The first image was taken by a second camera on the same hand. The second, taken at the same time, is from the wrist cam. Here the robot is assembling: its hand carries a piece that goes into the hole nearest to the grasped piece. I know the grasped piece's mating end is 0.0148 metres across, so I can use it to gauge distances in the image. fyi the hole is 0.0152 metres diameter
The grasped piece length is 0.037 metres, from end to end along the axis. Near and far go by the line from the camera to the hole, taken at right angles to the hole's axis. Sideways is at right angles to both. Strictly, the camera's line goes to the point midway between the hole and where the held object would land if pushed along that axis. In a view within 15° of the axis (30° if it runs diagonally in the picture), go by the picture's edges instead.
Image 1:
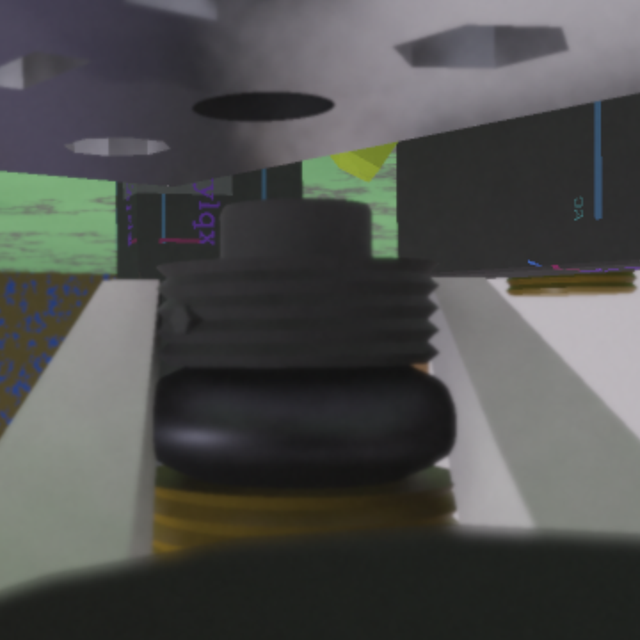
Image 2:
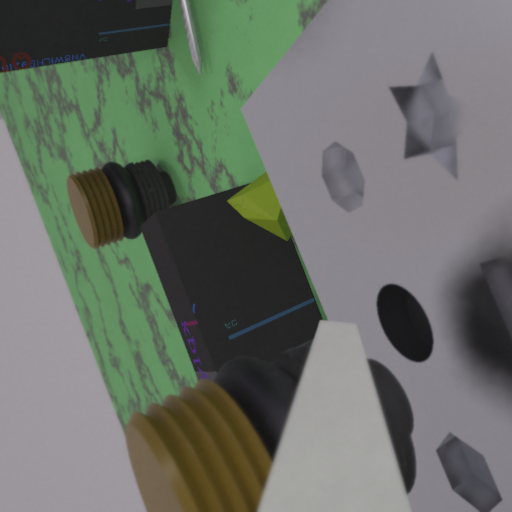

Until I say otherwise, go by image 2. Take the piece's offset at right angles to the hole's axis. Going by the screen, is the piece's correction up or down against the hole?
The correction is up on the screen.
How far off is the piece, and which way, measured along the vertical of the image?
9 mm toward the bottom
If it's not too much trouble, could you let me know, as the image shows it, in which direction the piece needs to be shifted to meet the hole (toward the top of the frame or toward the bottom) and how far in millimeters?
Toward the top of the frame, 9 mm
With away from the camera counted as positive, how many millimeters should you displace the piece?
2 mm
